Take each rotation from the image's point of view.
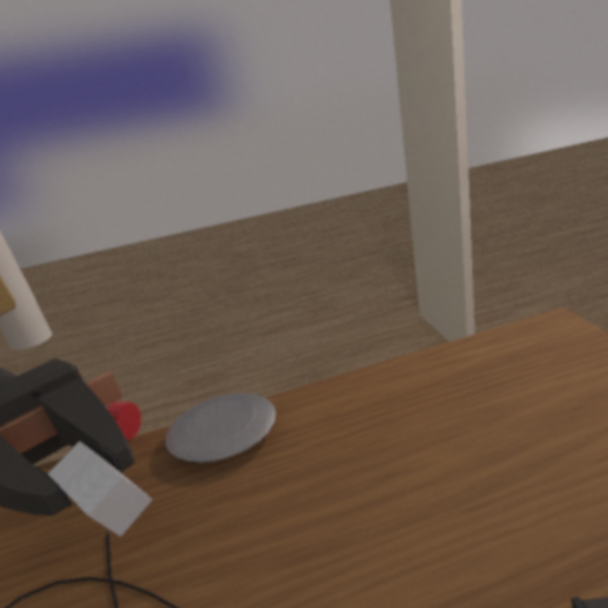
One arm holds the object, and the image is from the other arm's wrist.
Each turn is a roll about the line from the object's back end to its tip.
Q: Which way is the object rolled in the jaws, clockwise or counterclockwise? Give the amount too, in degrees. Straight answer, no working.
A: counterclockwise, 21°
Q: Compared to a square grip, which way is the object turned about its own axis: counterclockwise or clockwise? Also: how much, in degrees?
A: counterclockwise, 21°
